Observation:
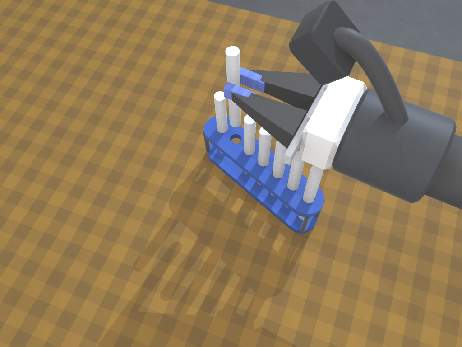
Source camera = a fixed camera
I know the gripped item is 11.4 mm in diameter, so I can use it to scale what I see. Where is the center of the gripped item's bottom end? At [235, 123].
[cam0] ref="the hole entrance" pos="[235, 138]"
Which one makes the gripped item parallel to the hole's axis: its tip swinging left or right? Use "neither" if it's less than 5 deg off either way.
neither
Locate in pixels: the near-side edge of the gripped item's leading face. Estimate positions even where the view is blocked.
[235, 127]
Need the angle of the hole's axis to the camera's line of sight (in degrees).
33 deg
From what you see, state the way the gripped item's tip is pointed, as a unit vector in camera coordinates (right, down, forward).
[0.03, 0.47, 0.88]
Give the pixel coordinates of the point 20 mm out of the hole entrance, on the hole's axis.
[235, 128]
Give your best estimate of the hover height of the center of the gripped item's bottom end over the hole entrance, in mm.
28.4 mm
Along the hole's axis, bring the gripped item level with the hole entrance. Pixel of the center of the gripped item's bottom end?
[236, 138]
